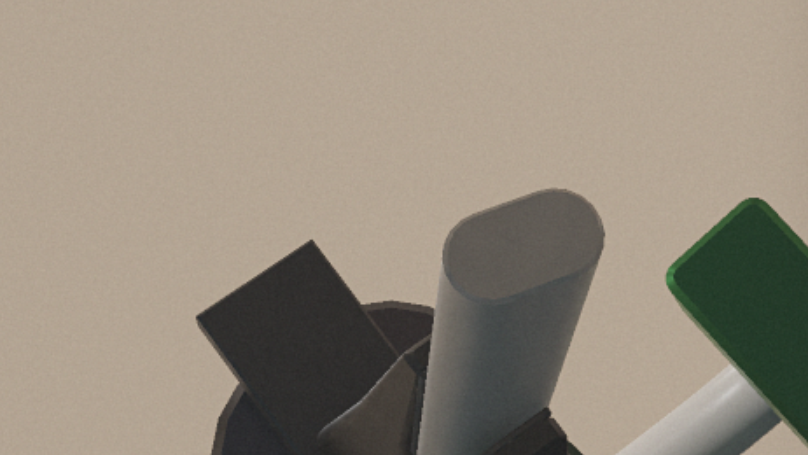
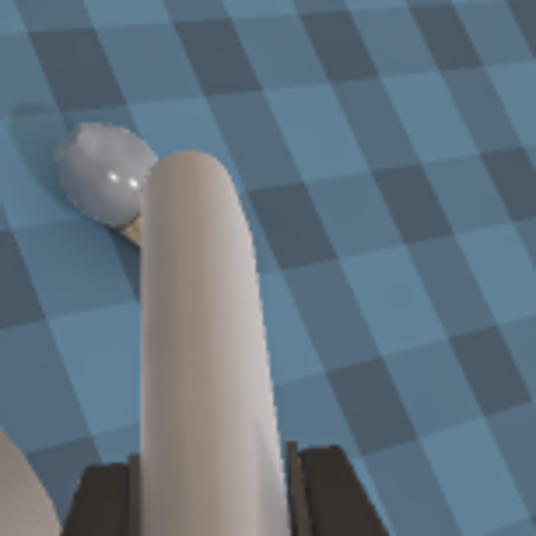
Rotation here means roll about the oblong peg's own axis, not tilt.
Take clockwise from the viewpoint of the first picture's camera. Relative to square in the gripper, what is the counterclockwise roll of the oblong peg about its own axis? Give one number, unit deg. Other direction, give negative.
-15

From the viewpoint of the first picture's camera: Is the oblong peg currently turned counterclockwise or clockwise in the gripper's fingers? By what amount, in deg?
15° clockwise

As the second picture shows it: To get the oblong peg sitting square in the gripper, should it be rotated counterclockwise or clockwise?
Clockwise
